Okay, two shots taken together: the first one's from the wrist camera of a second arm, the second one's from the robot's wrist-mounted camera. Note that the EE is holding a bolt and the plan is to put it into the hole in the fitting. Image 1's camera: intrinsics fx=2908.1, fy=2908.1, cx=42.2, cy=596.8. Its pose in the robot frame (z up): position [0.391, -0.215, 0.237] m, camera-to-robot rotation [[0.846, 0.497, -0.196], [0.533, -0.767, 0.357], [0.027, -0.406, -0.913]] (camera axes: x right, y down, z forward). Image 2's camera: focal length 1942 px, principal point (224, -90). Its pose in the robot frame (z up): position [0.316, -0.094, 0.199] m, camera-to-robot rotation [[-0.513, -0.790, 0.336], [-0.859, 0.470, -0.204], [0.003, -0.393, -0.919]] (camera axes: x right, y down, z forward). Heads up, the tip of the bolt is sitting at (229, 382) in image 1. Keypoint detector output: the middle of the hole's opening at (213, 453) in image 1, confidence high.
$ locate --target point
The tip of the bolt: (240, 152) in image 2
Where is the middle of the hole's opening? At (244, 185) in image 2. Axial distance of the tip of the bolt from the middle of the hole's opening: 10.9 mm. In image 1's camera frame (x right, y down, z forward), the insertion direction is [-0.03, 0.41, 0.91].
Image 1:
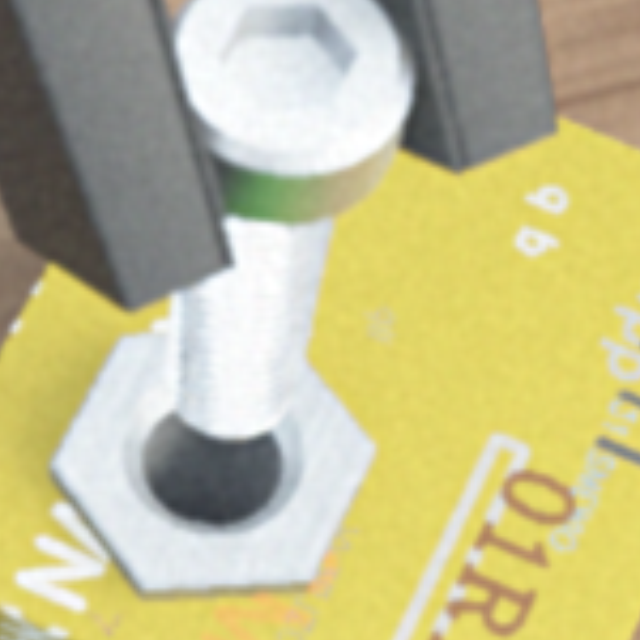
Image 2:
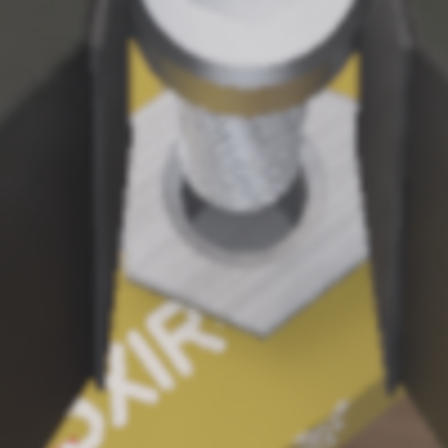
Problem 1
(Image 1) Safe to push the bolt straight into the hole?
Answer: Yes. It's lined up and straight, so push it straight in.
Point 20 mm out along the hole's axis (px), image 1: (236, 327)
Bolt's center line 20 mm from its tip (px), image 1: (254, 243)
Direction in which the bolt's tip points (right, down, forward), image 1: [-0.03, 0.41, 0.91]
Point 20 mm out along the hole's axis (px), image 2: (247, 117)
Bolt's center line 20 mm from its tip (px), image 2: (243, 75)
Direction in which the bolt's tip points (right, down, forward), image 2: [0.00, 0.39, 0.92]
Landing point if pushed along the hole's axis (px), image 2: (239, 188)
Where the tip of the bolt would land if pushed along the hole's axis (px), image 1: (217, 448)
